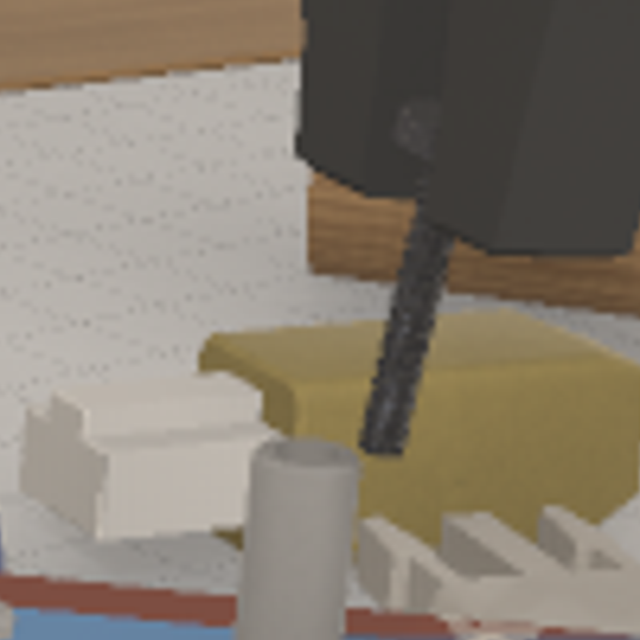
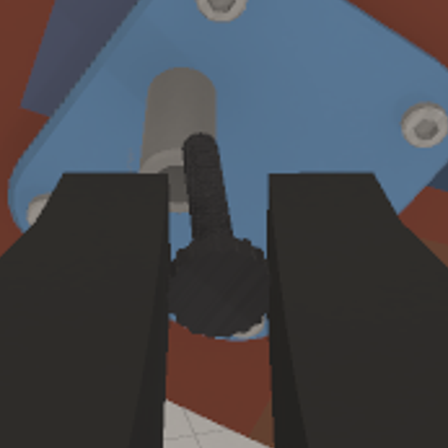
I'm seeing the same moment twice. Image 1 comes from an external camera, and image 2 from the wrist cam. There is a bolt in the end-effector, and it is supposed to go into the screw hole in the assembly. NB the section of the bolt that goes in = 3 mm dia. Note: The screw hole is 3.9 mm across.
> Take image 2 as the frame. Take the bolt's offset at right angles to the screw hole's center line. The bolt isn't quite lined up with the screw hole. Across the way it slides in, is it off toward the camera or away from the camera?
toward

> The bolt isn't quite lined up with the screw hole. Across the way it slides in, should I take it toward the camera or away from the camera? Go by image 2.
away
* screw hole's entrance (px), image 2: (177, 184)
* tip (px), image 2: (199, 147)
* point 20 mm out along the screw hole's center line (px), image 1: (340, 127)
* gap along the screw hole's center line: 0.03 cm
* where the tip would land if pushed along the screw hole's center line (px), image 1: (379, 455)

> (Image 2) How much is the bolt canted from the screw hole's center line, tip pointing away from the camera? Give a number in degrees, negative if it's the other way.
5.7

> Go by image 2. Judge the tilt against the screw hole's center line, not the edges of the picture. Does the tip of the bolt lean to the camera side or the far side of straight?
It leans to the far side, by 5.7°.
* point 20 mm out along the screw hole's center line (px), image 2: (168, 348)
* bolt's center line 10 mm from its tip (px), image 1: (417, 293)
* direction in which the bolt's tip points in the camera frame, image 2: [-0.08, -0.29, 0.95]
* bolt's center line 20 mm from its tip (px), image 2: (220, 287)
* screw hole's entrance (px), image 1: (307, 451)
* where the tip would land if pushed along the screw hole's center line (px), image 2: (200, 145)
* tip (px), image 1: (379, 450)
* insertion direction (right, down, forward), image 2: [0.00, -0.38, 0.93]
